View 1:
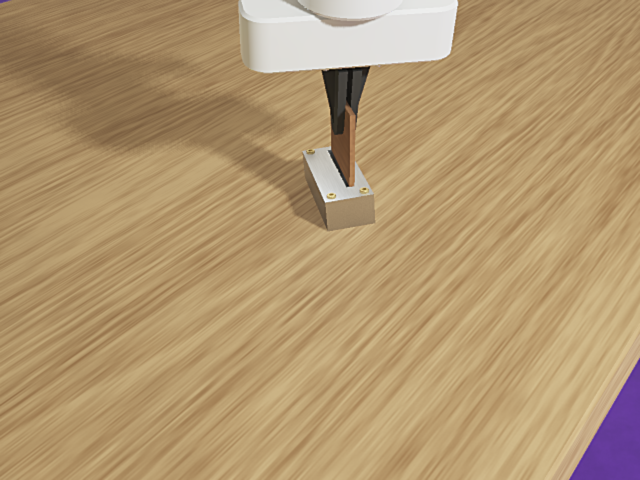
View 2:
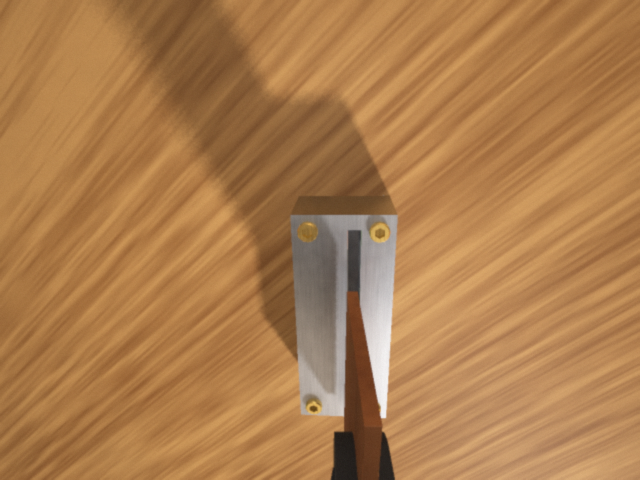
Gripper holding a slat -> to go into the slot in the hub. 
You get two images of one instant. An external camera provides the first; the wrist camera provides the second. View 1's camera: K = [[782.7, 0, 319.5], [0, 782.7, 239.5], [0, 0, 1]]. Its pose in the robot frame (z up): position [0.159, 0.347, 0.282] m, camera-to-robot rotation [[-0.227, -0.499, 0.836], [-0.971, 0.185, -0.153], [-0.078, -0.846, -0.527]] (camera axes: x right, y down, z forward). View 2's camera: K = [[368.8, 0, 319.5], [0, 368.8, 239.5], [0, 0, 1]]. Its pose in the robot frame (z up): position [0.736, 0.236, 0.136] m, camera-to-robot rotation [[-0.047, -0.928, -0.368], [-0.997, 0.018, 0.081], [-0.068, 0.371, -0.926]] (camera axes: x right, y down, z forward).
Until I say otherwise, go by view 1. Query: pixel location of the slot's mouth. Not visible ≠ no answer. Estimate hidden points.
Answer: x=339, y=167

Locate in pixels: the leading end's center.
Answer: x=342, y=166

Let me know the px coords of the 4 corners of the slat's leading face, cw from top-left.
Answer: x=330, y=148, x=335, y=148, x=354, y=186, x=349, y=187

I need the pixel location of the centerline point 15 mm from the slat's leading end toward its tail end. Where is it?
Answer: x=342, y=147

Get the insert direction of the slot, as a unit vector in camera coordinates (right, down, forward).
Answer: [0.08, 0.85, 0.53]

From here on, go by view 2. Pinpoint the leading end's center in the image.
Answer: x=349, y=369

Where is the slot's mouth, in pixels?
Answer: x=353, y=315

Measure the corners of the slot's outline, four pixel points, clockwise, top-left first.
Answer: x=347, y=230, x=360, y=230, x=357, y=385, x=346, y=385

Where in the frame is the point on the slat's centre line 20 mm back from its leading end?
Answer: x=354, y=416

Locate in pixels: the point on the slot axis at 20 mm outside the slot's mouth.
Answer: x=354, y=351

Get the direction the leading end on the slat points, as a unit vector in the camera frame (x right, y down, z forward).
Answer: [0.00, -0.37, 0.93]

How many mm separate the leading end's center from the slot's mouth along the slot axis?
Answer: 8.6 mm

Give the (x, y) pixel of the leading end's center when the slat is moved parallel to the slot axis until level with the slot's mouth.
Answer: x=349, y=353

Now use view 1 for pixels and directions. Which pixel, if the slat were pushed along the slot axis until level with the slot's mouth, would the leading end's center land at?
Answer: x=342, y=177

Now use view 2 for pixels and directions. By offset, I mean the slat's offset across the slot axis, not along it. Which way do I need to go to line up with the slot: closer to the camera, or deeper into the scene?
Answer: Closer to the camera.

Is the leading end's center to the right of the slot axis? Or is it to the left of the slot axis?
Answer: Left

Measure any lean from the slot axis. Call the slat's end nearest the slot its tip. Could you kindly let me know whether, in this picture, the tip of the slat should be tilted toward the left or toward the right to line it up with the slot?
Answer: The tip should be tilted toward the right.

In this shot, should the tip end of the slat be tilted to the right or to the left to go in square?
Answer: It should be tilted to the right.

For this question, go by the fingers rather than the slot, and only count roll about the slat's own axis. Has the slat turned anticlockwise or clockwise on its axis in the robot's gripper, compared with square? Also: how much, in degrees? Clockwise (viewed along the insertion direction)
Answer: 0 deg

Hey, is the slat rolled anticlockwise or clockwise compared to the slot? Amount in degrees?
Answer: 1 deg clockwise
